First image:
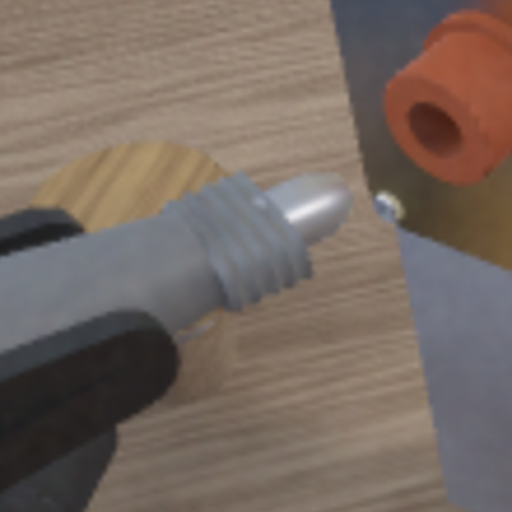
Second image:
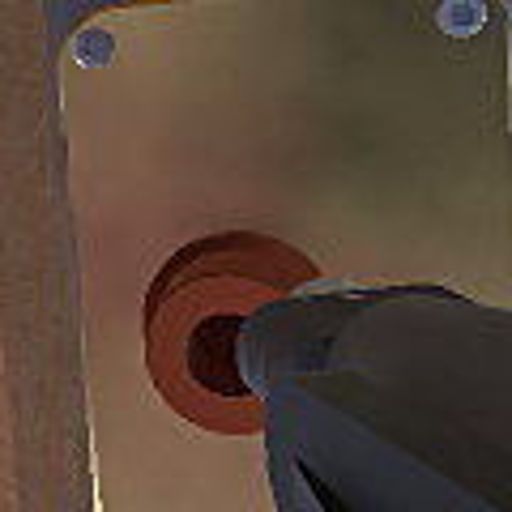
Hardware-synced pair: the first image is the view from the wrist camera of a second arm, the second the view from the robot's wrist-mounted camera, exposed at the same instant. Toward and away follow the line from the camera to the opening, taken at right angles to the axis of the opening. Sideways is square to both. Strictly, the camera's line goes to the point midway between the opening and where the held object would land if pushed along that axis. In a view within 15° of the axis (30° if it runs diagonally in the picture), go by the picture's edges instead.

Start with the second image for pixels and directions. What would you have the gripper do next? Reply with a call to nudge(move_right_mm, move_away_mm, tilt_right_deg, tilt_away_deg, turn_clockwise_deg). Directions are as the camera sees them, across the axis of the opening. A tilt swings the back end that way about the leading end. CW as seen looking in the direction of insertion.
nudge(-7.6, 10.2, -21, 5, 0)
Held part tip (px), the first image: (344, 192)
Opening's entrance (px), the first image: (435, 131)
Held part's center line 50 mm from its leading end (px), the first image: (19, 338)
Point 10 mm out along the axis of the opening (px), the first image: (394, 167)
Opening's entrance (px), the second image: (229, 355)
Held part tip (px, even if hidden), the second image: (310, 314)
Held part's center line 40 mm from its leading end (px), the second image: (500, 439)
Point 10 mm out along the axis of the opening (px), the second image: (222, 380)
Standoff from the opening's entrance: 11.3 mm
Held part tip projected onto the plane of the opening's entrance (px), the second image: (312, 289)
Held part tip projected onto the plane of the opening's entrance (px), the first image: (391, 152)

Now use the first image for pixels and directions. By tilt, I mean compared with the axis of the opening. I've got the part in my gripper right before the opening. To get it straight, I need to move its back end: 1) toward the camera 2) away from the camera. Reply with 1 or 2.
1

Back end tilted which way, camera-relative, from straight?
Away from the camera.
